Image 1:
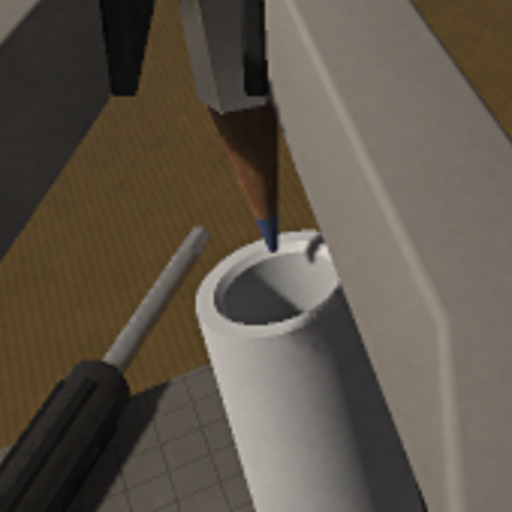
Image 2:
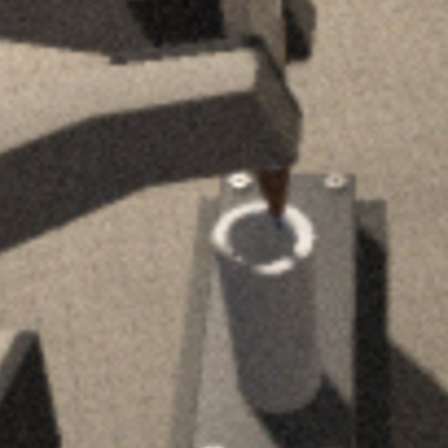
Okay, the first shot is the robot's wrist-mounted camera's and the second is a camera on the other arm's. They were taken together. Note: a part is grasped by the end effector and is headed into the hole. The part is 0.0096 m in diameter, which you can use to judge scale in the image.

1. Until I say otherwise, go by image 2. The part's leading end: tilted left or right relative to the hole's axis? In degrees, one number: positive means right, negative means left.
1
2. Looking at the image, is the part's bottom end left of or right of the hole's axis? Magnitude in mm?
Right, 3 mm
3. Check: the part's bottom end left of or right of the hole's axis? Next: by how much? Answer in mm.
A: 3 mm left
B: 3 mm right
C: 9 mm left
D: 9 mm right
B
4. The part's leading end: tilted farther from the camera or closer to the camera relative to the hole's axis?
Farther
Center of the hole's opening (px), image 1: (278,281)
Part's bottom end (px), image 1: (273,250)
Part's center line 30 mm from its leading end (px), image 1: (226,15)
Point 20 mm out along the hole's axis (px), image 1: (236,128)
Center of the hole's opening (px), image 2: (263,237)
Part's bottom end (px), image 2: (278,229)
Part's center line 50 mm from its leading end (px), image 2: (253,16)
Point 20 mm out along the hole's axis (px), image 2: (254,159)
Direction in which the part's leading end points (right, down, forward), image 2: [-0.05, 0.53, 0.85]
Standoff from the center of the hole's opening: 2 mm
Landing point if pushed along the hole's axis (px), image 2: (279,237)
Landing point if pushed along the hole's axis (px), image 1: (277,265)
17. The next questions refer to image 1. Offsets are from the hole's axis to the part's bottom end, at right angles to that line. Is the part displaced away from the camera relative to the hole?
Yes
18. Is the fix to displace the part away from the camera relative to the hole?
No
